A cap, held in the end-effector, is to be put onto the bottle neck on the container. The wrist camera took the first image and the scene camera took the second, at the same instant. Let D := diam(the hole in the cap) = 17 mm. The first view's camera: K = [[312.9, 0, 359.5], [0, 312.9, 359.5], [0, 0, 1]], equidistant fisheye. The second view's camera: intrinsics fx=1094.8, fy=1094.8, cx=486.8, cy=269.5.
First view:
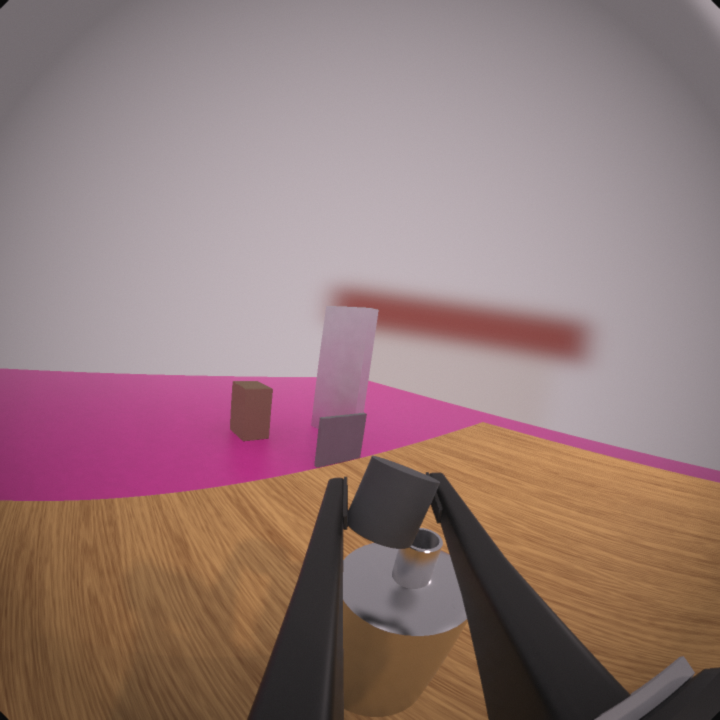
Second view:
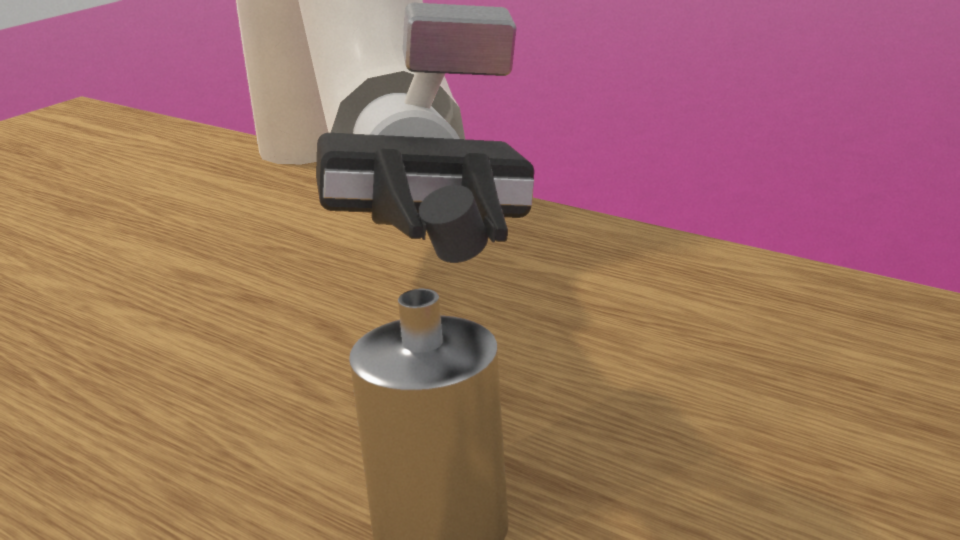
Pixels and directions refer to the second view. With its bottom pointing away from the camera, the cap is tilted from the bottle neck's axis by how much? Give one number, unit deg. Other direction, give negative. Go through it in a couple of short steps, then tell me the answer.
If it were straight, the cap would be seen about 66° from end-on
It's seen about 50° from end-on
Its tail end leans 66 - 50 = 16° closer to the camera, so its bottom points farther from the camera
So: 16
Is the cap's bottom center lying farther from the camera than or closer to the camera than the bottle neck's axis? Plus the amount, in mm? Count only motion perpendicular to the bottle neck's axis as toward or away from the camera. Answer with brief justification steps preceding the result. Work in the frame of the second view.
The second view: bottom at (461, 243), bottle neck at (418, 297)
The first view: bottom at (377, 532), bottle neck at (422, 538)
Let g be the gap along the axis, d the offset away from the second view's camera, and s the offset to the right in the second view
s ≈ 18.4 mm
In the second view it looks 18.9 mm out along the axis: 0.89 g + 0.45 d - 0.01 s = 18.9
In the first view it looks -1.4 mm out along the axis: 0.82 g - 0.55 d - 0.15 s = -1.4
Solving: g = 12.9 mm, d = 16.8 mm
So: 16.8 mm farther
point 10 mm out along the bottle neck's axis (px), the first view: (428, 516)
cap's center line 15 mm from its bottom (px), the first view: (398, 487)
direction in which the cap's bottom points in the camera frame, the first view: [-0.38, 0.90, -0.19]
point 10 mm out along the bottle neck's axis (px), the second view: (415, 273)
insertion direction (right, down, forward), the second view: [0.06, 0.90, 0.43]
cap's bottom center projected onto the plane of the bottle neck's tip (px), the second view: (464, 274)
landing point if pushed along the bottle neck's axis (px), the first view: (371, 563)
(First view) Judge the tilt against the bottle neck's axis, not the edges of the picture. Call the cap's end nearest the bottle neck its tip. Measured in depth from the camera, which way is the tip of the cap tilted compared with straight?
Toward the camera
